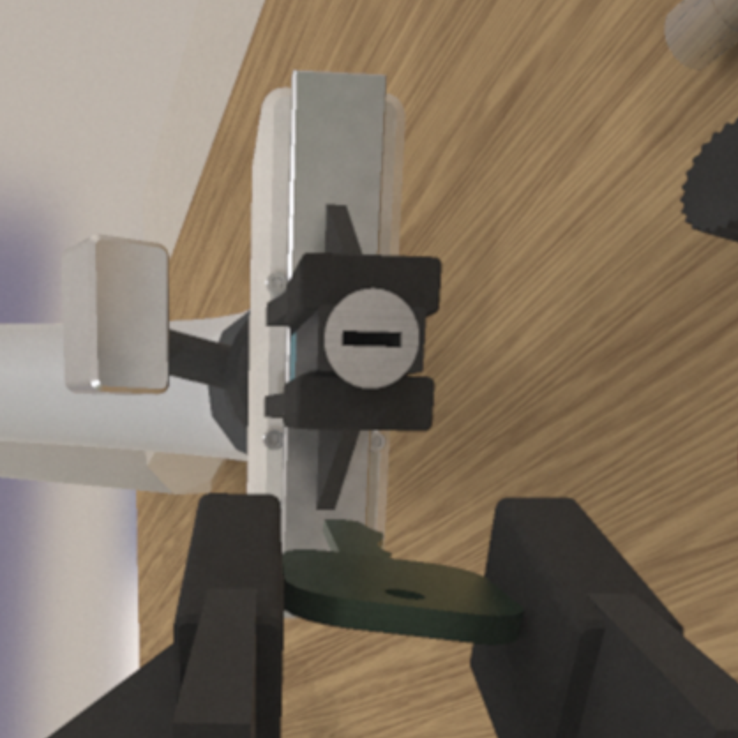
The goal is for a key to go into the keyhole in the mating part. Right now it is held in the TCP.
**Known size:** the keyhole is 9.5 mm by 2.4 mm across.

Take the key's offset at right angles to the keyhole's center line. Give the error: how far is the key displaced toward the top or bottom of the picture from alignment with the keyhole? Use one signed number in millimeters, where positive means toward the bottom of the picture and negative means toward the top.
+29 mm
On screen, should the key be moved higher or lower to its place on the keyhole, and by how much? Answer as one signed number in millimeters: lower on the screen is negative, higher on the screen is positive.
+29 mm
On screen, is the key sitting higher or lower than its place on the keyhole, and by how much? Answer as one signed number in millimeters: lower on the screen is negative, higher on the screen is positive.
-29 mm
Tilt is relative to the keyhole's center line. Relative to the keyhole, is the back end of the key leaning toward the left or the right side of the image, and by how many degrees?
Toward the left side, 4 degrees
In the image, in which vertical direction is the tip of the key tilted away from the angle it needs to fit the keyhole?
Up
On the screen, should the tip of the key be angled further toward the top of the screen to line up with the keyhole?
No
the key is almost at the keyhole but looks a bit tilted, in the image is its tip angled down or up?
its tip is angled up.
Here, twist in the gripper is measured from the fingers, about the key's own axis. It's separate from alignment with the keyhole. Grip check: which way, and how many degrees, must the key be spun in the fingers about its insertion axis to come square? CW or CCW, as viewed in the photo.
CCW 6°
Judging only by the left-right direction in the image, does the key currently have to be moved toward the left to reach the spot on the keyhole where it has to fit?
No
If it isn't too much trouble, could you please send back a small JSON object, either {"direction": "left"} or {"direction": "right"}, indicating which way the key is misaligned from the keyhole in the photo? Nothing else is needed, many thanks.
{"direction": "left"}
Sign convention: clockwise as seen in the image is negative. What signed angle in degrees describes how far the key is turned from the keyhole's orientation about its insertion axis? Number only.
-6
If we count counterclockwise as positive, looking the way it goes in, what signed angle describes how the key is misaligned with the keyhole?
-6°
